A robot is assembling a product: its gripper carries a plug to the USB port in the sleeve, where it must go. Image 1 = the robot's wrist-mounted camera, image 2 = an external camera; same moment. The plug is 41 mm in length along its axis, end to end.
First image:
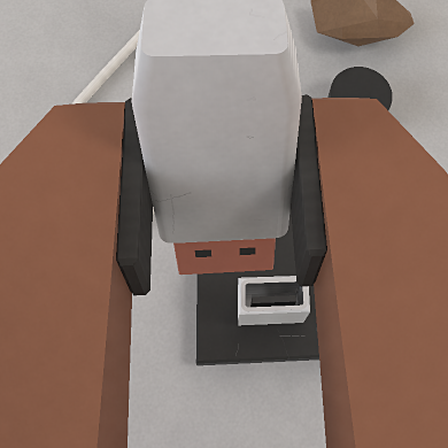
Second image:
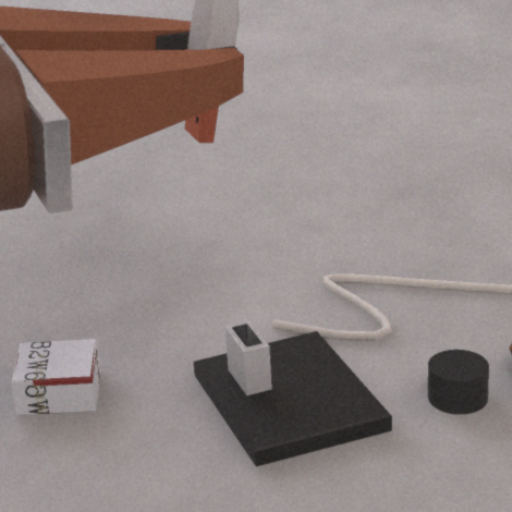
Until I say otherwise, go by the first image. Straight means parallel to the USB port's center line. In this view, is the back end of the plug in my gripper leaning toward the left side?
Yes
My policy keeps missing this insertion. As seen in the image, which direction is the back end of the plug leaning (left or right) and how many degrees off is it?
Left, 1.6 degrees
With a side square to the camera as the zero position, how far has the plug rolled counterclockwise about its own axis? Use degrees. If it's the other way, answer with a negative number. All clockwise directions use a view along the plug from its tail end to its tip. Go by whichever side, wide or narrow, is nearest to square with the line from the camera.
-1.2
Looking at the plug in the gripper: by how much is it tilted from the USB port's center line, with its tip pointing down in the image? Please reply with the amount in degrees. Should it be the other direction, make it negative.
12.7
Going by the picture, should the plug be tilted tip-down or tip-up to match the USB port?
tip-up
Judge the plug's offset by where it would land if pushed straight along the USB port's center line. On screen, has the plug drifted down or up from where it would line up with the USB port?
Down
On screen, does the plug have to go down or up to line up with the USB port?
Up
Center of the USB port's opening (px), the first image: (274,294)
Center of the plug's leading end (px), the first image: (226,257)
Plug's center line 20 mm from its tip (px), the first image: (221,170)
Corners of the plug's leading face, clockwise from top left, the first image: (179,243), (271,239), (273,270), (178,275)
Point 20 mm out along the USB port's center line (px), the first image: (280,273)
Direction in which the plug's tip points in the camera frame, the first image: [-0.06, 0.62, 0.78]
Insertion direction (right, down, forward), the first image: [-0.09, 0.44, 0.90]
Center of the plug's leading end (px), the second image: (198,136)
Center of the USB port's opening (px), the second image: (246,335)
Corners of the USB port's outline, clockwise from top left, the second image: (231,327), (247,323), (263,343), (246,347)
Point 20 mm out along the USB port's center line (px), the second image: (242,276)
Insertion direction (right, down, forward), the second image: [0.11, 0.88, 0.46]
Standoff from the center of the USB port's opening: 61 mm
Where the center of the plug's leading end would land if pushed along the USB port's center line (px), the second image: (213,324)
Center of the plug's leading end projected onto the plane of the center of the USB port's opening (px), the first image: (227,328)
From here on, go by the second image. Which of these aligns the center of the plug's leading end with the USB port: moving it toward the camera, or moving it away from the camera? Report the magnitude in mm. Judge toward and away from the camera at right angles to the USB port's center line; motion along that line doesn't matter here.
8 mm toward
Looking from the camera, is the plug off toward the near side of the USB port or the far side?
Far side
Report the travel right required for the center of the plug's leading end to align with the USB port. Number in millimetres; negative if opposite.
10
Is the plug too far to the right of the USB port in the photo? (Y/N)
N
